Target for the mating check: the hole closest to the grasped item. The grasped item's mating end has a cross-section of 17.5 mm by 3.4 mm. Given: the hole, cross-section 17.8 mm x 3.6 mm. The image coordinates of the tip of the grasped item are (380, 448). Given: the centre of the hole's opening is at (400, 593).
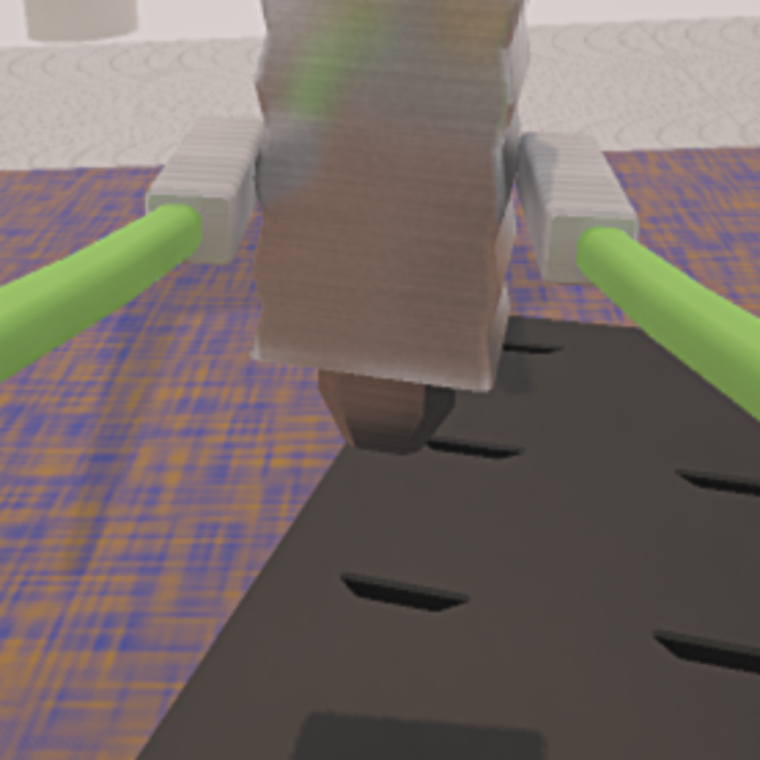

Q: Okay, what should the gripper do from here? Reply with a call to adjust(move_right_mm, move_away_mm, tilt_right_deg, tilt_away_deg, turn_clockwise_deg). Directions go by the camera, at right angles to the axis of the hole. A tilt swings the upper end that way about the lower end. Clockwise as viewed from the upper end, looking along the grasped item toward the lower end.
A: adjust(1.7, 7.5, -5, 0, 7)
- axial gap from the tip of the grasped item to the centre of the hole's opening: 27.3 mm
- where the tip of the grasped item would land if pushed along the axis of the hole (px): (389, 630)
